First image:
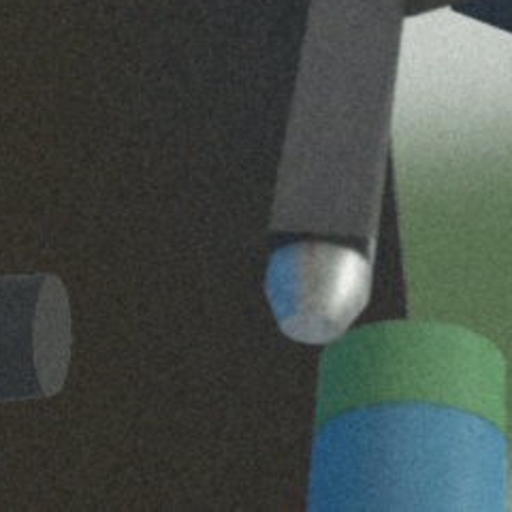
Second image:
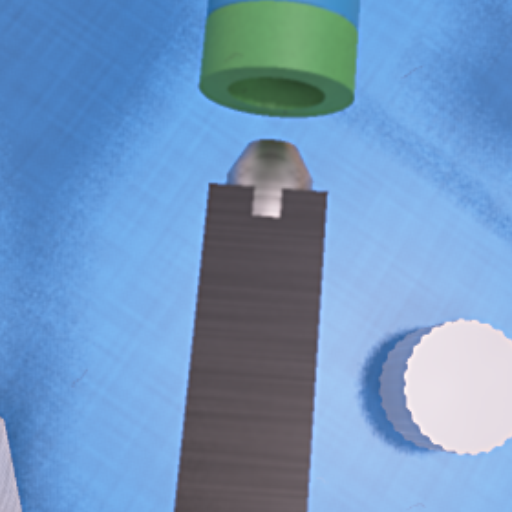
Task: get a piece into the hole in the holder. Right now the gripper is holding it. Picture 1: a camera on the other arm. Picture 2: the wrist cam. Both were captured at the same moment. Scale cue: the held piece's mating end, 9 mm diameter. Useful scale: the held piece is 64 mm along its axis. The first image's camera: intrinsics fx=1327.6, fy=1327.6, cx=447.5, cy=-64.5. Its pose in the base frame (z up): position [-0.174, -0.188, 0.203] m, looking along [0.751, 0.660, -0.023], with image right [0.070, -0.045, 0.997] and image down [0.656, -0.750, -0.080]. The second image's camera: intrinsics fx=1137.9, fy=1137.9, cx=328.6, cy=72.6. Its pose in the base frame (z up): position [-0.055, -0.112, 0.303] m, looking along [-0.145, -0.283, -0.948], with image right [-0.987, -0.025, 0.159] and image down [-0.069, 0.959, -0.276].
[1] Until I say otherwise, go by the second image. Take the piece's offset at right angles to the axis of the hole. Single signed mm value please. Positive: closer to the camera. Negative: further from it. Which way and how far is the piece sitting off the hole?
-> -8.7
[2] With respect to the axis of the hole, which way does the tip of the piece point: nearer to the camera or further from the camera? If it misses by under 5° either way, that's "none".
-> none
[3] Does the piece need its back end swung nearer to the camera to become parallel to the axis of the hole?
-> No
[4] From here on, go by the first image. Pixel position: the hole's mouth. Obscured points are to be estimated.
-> (412, 364)
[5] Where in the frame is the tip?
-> (310, 328)
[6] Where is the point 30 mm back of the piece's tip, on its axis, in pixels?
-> (353, 54)
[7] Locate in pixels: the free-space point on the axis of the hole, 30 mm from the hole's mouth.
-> (420, 79)
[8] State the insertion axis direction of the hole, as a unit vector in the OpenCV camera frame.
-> [-0.01, 0.72, -0.69]
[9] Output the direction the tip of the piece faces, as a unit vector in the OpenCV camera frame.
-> [-0.07, 0.72, -0.69]
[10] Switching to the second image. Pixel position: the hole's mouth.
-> (276, 93)
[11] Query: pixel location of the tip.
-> (272, 147)
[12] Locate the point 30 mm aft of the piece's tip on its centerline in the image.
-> (247, 446)
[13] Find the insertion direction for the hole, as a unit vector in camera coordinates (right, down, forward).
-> [0.06, -0.94, 0.34]
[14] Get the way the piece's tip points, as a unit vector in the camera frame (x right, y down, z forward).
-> [0.06, -0.92, 0.40]
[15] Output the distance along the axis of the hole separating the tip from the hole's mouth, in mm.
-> 3.1 mm
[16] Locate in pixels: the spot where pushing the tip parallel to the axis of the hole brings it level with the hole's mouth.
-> (275, 120)
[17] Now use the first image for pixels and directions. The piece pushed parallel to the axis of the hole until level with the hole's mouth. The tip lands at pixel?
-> (307, 362)
